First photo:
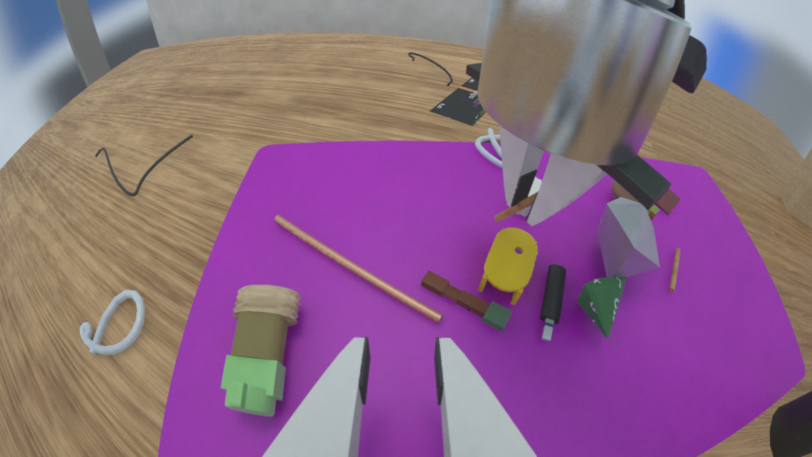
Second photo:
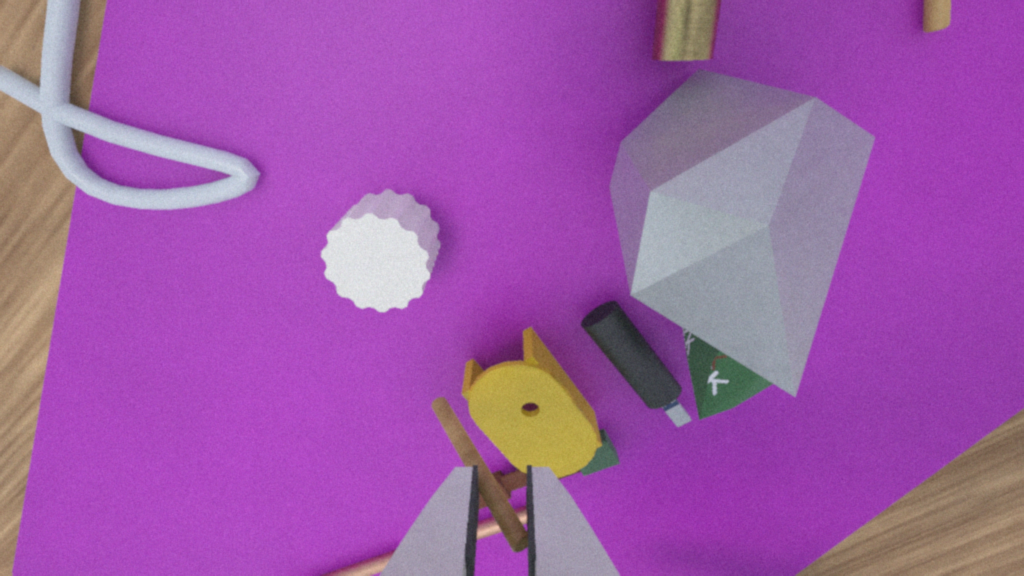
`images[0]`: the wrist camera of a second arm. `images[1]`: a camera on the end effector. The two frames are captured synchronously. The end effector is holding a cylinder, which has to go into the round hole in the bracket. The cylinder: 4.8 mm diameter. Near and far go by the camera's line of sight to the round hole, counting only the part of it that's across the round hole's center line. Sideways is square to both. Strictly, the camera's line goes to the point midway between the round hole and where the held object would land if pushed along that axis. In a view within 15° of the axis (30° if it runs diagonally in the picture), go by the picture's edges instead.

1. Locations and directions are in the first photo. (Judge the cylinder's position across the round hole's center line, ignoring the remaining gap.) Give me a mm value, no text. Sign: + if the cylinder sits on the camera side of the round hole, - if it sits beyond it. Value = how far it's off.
-17.6

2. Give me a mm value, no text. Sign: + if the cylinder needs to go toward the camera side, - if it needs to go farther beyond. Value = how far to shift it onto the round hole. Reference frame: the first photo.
17.6

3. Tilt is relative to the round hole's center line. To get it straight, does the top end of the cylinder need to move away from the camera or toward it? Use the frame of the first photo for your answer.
Away

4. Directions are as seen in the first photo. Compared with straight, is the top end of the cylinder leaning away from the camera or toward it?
Toward

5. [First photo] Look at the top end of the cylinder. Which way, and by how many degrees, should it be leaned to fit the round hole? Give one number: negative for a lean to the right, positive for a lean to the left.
+22°

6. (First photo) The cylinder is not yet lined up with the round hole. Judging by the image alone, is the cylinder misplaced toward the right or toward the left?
Toward the left
